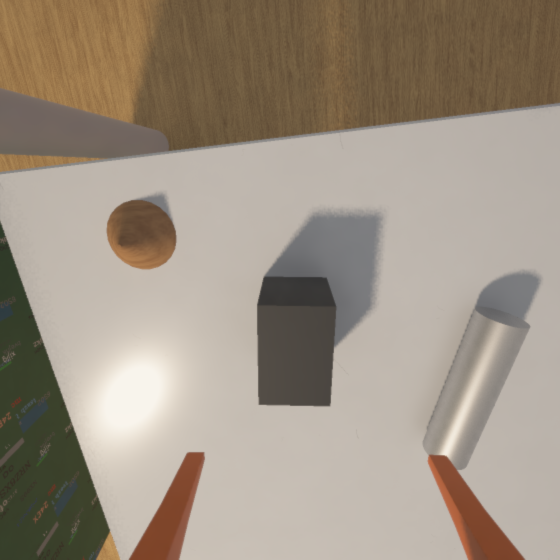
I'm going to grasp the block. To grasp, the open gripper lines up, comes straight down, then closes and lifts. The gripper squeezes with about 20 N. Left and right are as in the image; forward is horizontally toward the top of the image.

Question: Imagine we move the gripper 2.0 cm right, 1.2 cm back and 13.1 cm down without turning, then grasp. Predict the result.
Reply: A finger hits the block on the way in.

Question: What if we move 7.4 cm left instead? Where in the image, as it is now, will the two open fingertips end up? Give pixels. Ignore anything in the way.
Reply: (22, 451) and (239, 454)

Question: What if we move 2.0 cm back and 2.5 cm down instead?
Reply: (219, 448) and (403, 450)

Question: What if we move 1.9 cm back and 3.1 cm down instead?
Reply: (221, 437) and (399, 439)

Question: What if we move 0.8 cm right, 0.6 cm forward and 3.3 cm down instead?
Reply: (235, 392) and (420, 393)
